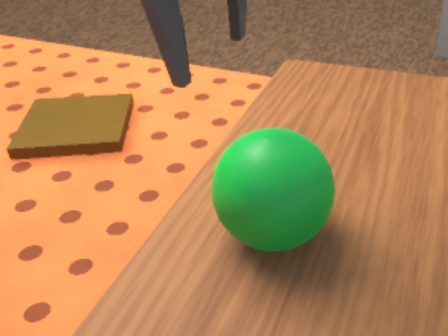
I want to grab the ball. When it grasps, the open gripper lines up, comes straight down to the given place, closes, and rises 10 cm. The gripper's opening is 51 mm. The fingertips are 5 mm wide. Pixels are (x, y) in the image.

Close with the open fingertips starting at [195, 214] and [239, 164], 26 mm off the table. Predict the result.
A finger catches its edge, and pushes it aside.
